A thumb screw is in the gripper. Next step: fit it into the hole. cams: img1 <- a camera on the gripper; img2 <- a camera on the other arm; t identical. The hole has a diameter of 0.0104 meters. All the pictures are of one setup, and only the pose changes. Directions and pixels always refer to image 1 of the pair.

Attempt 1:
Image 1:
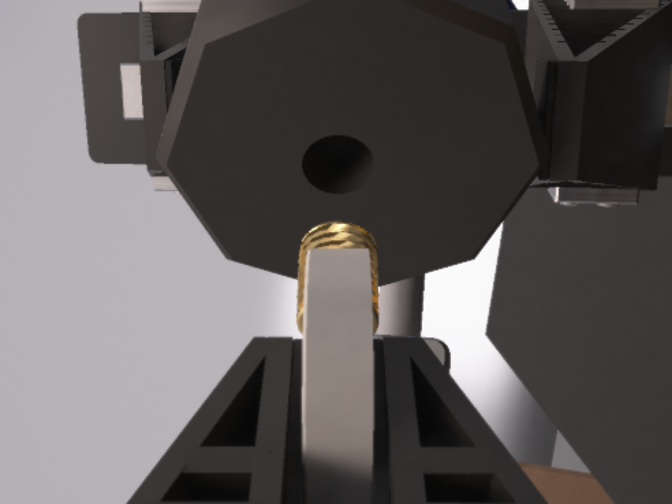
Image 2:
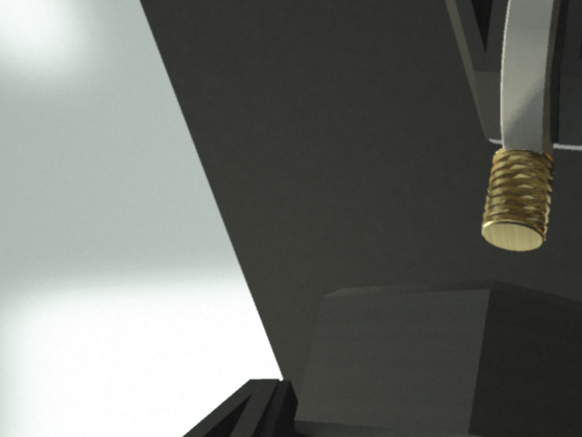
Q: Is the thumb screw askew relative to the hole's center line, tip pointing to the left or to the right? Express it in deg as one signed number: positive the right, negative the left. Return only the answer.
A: 0
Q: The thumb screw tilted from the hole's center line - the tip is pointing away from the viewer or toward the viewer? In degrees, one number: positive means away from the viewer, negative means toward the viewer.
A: 0
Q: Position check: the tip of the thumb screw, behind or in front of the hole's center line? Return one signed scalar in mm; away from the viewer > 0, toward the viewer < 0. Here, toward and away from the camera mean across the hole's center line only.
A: 0
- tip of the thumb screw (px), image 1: (337, 247)
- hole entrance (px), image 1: (338, 165)

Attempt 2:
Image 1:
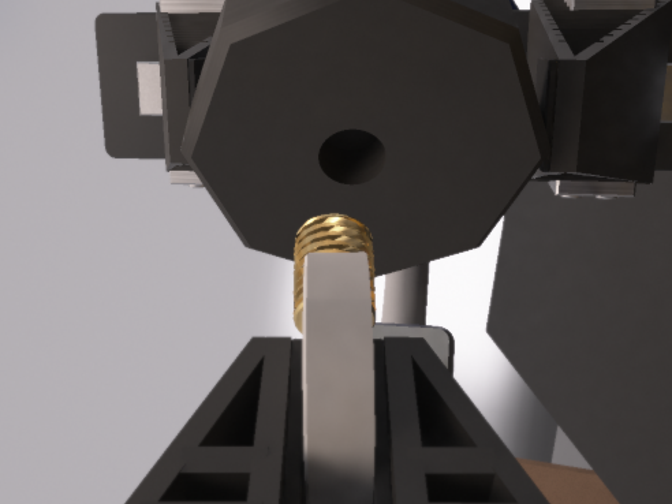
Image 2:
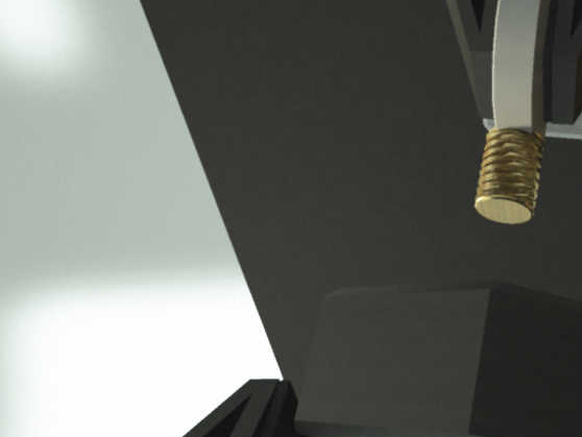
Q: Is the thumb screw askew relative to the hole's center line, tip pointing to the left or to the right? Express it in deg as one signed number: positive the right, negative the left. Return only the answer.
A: -1
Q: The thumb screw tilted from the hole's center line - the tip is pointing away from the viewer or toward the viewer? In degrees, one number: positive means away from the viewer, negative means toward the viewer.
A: -3
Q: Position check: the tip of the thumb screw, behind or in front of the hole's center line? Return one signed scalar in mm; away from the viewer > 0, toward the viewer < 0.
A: -5
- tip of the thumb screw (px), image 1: (333, 239)
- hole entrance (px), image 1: (352, 157)

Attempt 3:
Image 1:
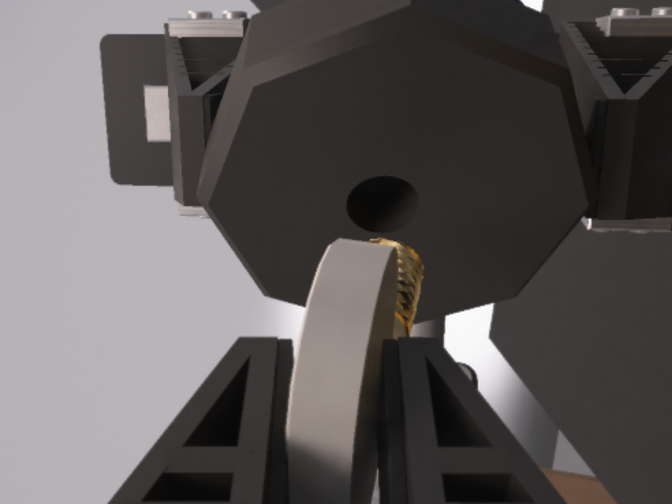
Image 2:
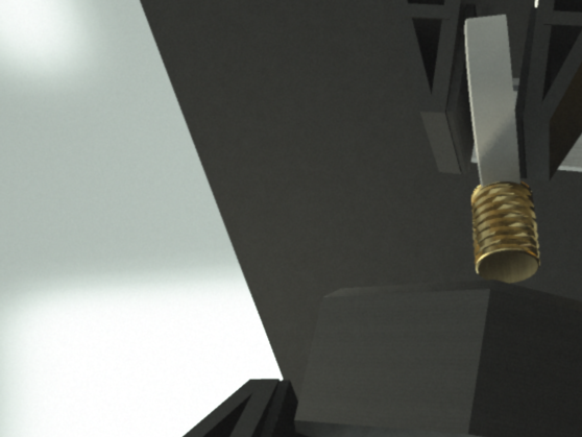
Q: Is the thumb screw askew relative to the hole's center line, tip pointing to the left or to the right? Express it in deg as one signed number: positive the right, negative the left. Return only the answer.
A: 12
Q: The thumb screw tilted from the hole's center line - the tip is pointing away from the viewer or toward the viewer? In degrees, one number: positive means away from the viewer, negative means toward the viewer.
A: 8
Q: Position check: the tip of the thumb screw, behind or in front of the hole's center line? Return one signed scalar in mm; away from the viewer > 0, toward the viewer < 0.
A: 0
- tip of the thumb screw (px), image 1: (386, 266)
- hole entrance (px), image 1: (383, 205)

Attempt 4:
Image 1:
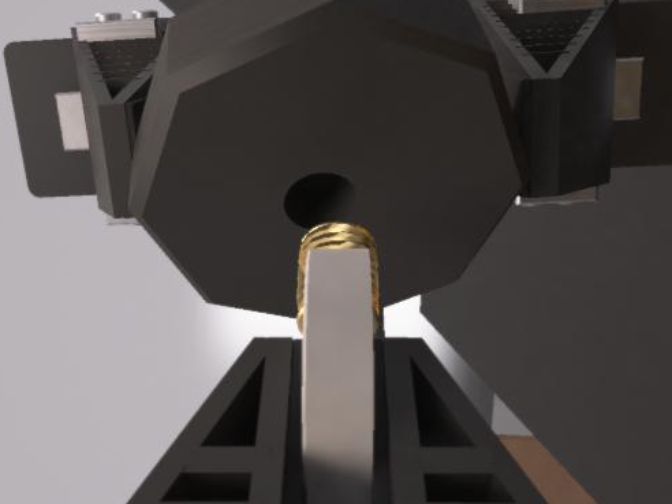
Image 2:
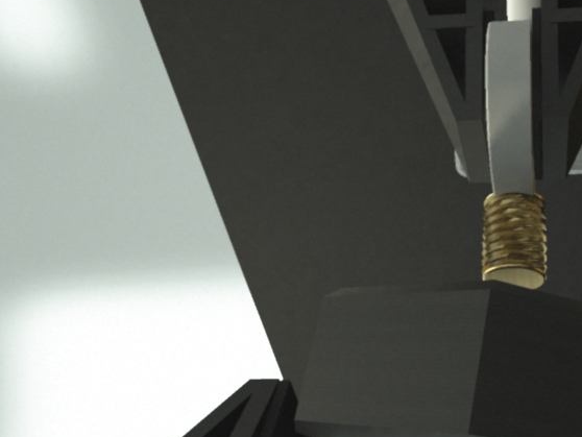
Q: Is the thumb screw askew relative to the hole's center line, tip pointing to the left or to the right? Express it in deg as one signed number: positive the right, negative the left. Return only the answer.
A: 7
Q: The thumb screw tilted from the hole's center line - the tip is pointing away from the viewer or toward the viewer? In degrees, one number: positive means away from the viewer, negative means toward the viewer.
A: 2
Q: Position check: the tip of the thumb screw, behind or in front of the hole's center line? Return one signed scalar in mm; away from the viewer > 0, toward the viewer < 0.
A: -2
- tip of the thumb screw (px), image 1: (337, 247)
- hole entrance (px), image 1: (320, 202)
